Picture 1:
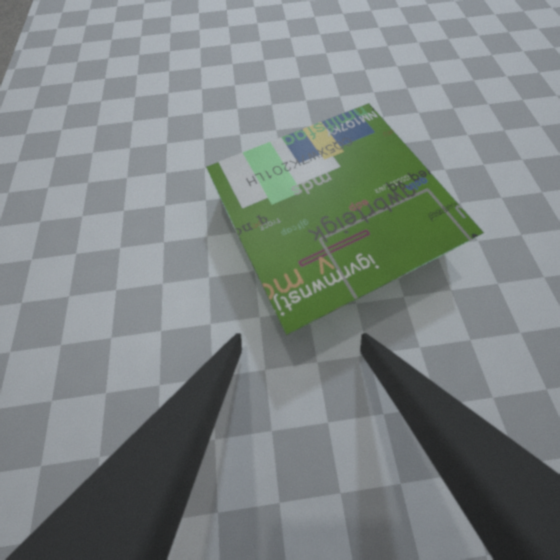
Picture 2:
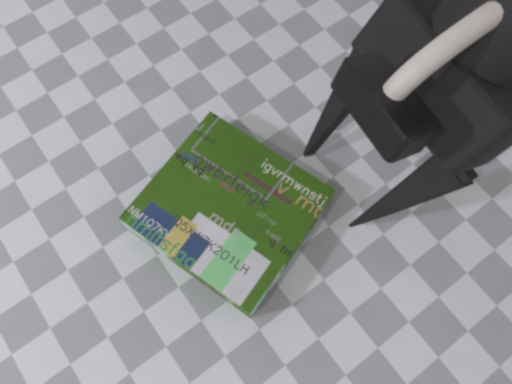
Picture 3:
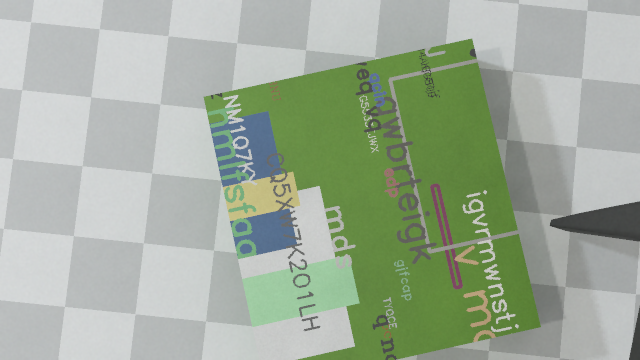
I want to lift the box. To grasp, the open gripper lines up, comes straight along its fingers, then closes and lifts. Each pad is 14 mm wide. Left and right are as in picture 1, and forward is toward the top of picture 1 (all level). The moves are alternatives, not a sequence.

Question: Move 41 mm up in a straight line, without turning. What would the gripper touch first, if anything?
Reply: Nothing

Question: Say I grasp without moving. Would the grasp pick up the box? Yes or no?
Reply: No

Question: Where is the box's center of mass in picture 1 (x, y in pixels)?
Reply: (330, 212)

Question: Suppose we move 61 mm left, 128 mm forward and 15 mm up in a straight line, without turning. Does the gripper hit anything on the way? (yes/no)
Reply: yes

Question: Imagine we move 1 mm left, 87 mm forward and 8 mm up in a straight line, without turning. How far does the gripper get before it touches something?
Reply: About 22 mm
